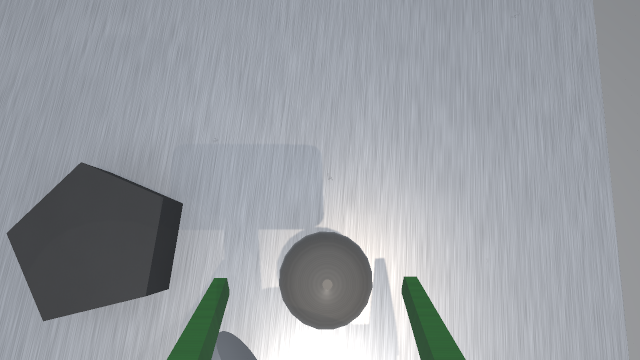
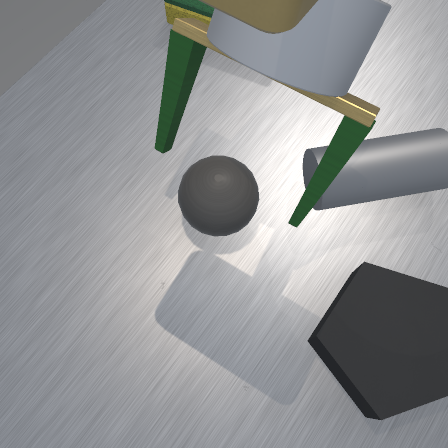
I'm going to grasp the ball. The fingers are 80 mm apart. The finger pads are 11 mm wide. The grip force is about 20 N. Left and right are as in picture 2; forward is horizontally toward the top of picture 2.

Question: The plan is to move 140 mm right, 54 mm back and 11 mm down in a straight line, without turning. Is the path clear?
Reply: No.
